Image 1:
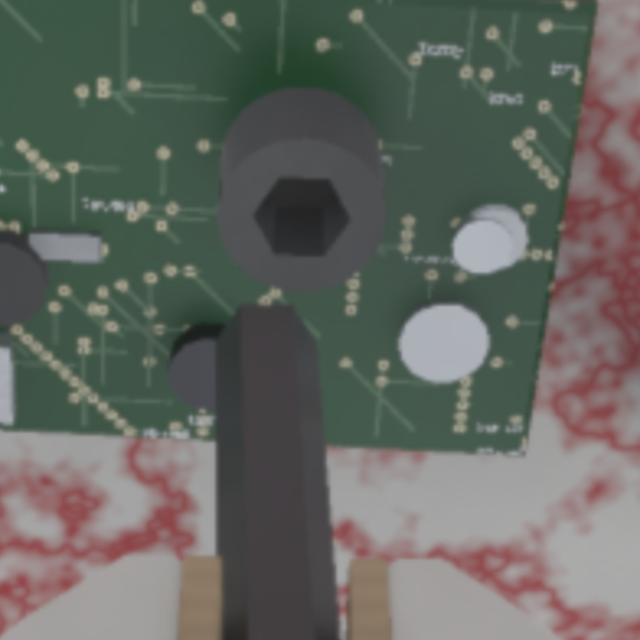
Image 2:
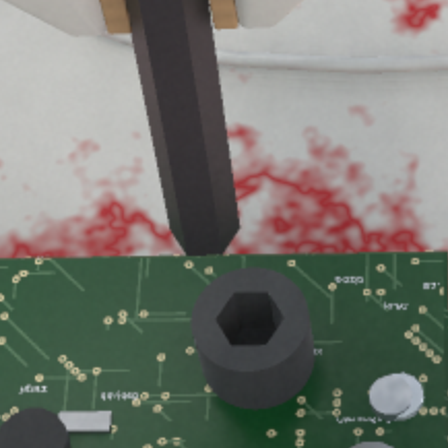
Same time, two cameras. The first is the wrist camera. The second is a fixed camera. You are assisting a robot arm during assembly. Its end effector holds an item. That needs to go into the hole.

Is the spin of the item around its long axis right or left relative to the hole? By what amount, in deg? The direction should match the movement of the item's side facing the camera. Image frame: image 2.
right, 2°
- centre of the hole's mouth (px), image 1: [301, 217]
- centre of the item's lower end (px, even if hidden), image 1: [265, 339]
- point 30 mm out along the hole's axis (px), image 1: [303, 428]
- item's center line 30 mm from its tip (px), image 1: [276, 594]
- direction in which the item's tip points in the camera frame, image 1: [-0.02, -0.62, 0.79]
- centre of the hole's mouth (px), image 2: [249, 318]
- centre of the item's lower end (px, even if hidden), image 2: [205, 231]
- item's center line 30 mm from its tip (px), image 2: [174, 50]
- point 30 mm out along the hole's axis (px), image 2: [218, 171]
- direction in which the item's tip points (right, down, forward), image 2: [-0.02, 0.53, 0.85]
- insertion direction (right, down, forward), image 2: [0.01, 0.52, 0.86]
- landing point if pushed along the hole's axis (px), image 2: [226, 319]
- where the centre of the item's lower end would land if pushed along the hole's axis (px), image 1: [268, 216]
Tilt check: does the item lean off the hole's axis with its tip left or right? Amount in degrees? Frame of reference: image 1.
left, 2°
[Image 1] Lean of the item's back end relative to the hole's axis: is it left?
no
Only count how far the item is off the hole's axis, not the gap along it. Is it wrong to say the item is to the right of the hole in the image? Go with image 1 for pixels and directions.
Yes
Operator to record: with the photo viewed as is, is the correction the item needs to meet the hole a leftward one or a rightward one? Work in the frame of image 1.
Rightward
